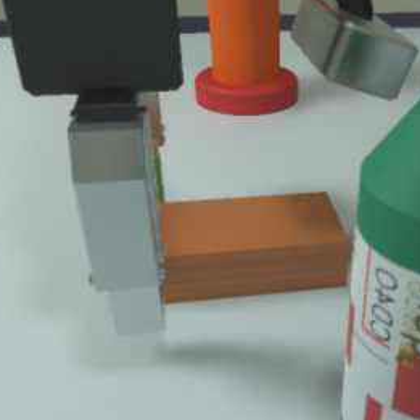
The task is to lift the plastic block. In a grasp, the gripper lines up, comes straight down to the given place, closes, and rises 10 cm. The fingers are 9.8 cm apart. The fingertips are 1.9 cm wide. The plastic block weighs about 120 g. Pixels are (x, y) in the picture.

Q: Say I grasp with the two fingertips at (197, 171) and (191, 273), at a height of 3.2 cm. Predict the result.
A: The fingers miss it, and close on air.
